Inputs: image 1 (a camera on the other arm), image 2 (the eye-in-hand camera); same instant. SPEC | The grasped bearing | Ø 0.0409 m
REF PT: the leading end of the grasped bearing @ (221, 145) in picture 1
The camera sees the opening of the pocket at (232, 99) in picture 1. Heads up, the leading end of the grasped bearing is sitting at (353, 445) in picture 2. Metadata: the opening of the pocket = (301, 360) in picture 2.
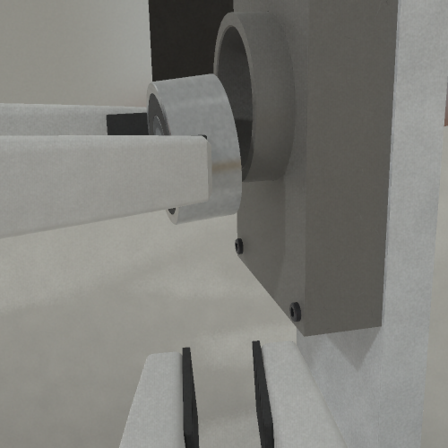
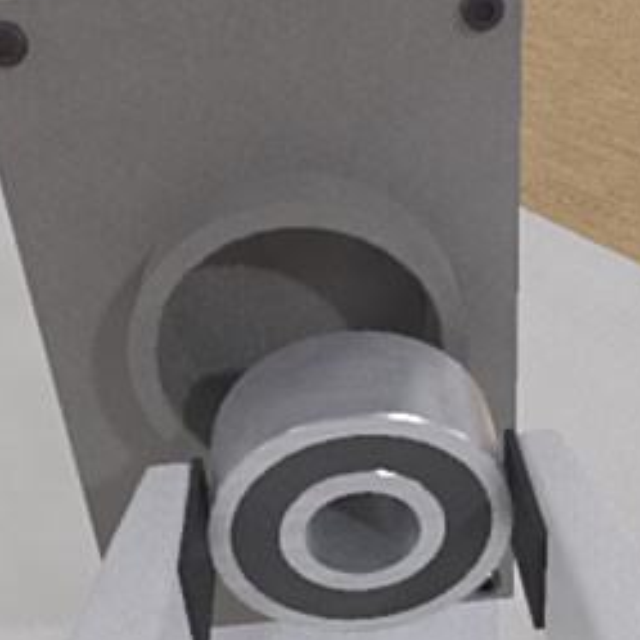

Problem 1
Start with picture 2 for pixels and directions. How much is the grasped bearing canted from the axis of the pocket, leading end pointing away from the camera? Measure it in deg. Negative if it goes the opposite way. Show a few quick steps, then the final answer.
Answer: Leading end at (353, 445)
10 mm back along its center line: (358, 493)
If it were straight, that would be at (356, 488)
The difference has a component of 4.9 px further from the camera
At about 5.68 px/mm, that's 4.9 / 5.68 = 0.9 mm
Its back end leans asin(0.9 / 10) = 5° that way, so its leading end points nearer to the camera
Final answer: -5
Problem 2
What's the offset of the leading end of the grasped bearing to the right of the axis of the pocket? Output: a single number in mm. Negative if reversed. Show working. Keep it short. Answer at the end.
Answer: Leading end at (353, 445), pocket at (301, 360)
Gap along the axis ≈ 5.3 mm
Pushed straight in, it lands at (351, 423)
Its miss has a component of 46.7 px to the right
Scale that way ≈ 6.77 px/mm
Offset = 46.7 / 6.77 = 6.9 mm
Final answer: 6.9
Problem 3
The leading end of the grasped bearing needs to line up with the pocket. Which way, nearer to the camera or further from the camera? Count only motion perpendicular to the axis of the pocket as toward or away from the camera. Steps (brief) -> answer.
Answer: Picture 2: leading end at (353, 445), pocket at (301, 360)
Picture 1: leading end at (221, 145), pocket at (232, 99)
Let g be the gap along the axis, d the offset away from picture 2's camera, and s the offset to the right in picture 2
s ≈ 6.9 mm
In picture 2 it looks 12.5 mm out along the axis: 0.52 g + 0.85 d - 0.04 s = 12.5
In picture 1 it looks 4.0 mm out along the axis: 0.97 g + 0.05 d - 0.24 s = 4.0
Solving: g = 5.2 mm, d = 11.8 mm
Final answer: Nearer
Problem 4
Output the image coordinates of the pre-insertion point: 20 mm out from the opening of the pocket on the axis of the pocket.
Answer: (302, 442)
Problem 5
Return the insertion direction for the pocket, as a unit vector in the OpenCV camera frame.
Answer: [-0.08, -0.50, 0.86]
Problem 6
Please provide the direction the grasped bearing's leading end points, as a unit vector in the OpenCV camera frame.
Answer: [-0.10, -0.57, 0.81]
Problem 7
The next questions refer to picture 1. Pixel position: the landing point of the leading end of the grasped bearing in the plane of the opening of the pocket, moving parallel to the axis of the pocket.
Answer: (239, 144)
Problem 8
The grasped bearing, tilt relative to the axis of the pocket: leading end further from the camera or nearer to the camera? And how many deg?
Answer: 0°
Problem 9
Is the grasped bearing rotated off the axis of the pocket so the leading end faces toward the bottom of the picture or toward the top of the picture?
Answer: Up
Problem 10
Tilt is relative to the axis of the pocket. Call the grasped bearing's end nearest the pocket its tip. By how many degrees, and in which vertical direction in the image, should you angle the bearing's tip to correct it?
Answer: 5° down
